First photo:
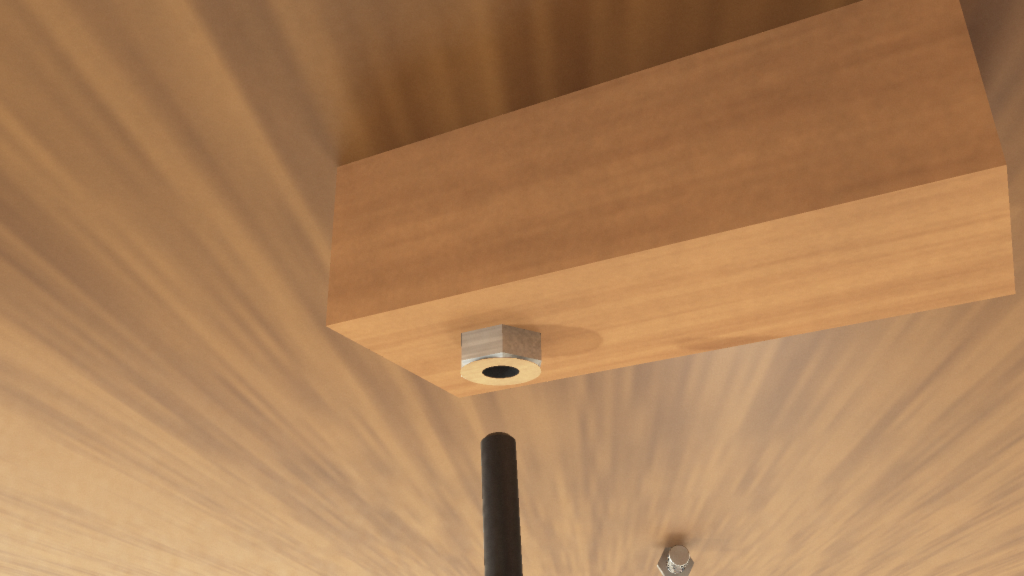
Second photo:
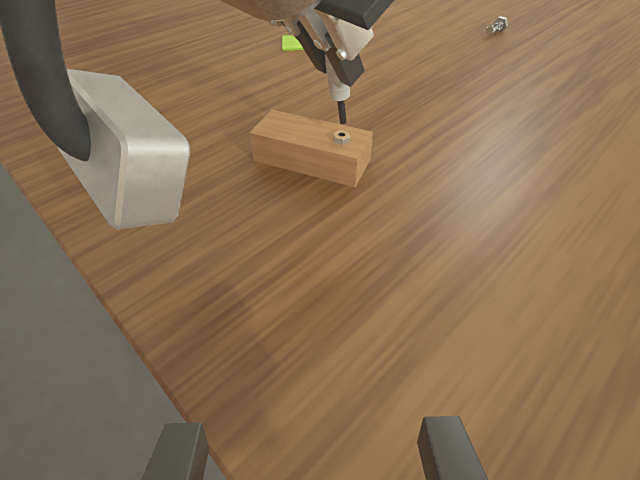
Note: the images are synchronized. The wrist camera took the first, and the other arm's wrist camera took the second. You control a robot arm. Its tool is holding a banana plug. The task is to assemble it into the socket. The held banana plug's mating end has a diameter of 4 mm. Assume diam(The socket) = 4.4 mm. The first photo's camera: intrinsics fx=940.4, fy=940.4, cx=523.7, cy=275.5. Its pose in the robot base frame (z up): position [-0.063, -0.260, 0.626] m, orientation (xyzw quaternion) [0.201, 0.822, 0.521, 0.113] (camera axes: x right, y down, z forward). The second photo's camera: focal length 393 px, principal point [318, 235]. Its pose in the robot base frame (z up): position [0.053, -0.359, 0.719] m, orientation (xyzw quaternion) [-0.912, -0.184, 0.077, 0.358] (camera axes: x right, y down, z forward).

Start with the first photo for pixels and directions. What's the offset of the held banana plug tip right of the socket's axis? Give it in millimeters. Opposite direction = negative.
-0.4
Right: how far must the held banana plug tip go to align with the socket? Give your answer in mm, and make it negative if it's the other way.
0.4
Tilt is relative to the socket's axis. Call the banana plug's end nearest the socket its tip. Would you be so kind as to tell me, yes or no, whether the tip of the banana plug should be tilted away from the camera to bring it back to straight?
No
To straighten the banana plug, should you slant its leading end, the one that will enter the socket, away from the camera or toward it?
toward
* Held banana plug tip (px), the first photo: [497, 437]
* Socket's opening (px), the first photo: [500, 371]
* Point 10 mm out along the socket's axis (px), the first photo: [502, 455]
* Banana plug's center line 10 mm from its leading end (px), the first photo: [501, 522]
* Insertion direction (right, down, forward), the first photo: [-0.02, -0.90, 0.43]
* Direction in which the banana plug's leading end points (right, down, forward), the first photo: [-0.05, -0.82, 0.56]
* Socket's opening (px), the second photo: [341, 134]
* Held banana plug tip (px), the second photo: [343, 122]
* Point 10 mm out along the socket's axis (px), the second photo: [342, 119]
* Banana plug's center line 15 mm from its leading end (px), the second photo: [340, 100]
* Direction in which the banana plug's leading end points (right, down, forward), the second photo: [0.14, 0.62, 0.77]
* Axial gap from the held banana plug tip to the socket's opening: 7.7 mm
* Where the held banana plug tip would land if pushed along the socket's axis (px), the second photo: [342, 134]
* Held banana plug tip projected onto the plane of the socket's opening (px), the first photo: [497, 373]
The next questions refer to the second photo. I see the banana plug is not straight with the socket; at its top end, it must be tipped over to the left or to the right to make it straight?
It must be tipped to the right.
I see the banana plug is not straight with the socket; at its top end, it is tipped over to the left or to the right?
It is tipped to the left.
